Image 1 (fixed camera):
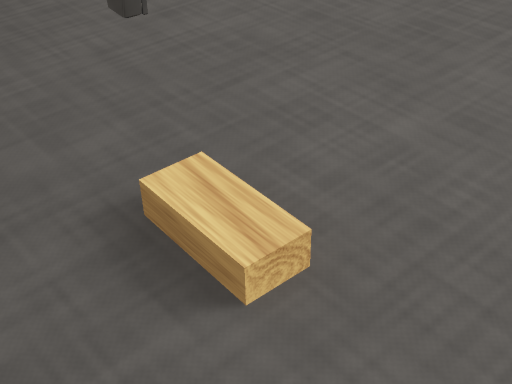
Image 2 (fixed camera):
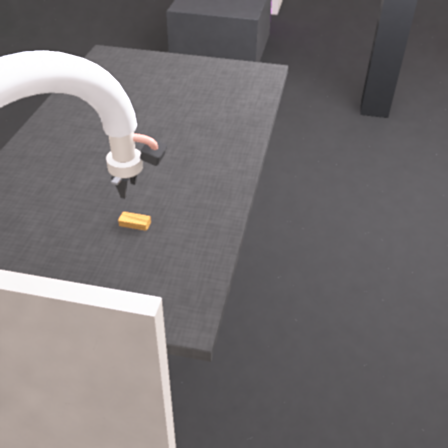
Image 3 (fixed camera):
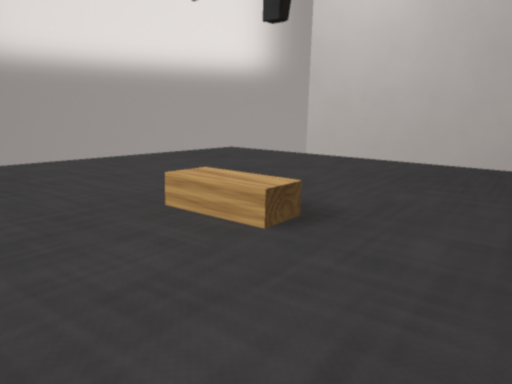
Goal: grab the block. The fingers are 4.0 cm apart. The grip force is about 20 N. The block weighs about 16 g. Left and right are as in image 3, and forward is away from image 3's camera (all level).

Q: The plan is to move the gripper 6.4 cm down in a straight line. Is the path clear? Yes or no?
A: Yes
